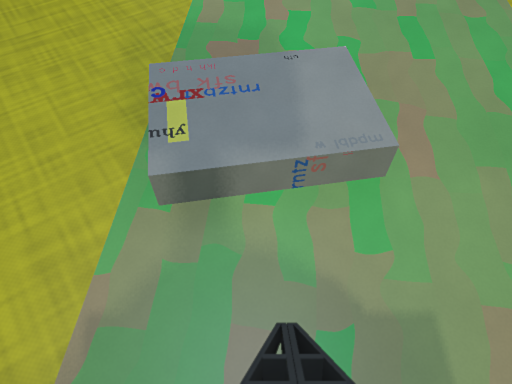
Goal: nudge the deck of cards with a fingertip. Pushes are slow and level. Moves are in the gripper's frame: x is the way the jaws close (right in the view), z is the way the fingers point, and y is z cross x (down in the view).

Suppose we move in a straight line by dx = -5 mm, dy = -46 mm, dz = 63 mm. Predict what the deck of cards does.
It slides along with almost no turn.

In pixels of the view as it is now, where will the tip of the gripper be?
[265, 141]

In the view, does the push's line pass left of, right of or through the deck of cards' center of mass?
Through it
